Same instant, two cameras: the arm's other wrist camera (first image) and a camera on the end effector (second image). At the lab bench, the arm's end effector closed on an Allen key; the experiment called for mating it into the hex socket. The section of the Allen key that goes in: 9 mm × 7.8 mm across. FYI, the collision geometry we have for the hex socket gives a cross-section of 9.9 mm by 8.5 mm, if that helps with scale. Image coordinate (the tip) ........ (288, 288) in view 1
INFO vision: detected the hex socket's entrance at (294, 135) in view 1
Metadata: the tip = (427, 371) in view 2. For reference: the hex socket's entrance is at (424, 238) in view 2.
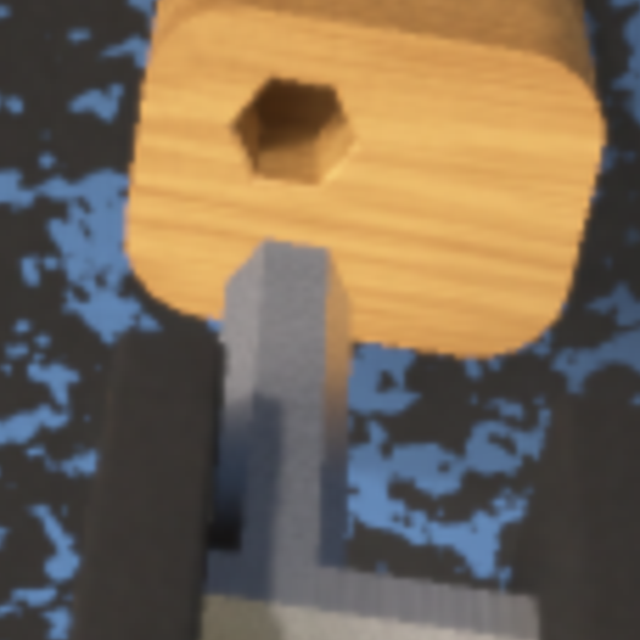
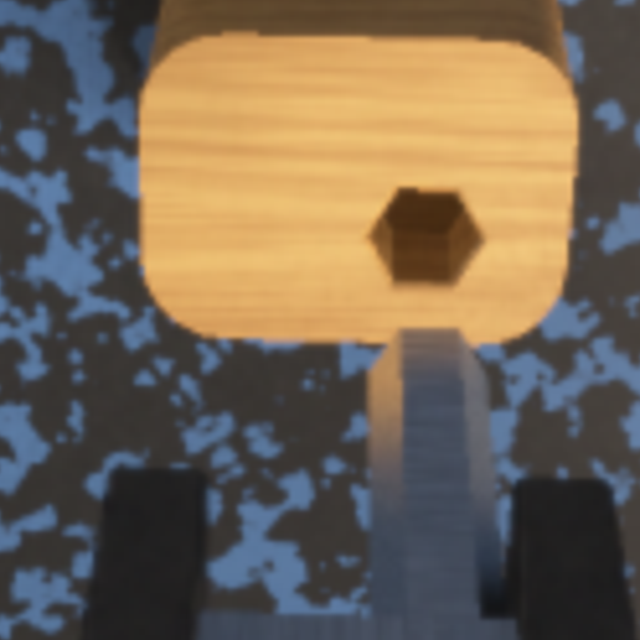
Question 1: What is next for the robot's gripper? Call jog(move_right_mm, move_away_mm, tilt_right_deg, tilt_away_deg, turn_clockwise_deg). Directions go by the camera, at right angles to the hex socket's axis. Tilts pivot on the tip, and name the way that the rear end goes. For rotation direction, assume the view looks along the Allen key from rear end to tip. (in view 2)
jog(0.1, 0.3, 0, 0, 0)
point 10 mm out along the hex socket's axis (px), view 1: (291, 190)
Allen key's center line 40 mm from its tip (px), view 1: (269, 604)
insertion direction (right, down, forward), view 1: [0.03, -0.57, 0.82]
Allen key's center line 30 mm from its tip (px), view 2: (436, 577)
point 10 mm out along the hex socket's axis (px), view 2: (426, 288)
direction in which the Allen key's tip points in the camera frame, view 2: [0.03, -0.57, 0.82]
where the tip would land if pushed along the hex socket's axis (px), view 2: (422, 234)
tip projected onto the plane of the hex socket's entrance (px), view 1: (296, 139)
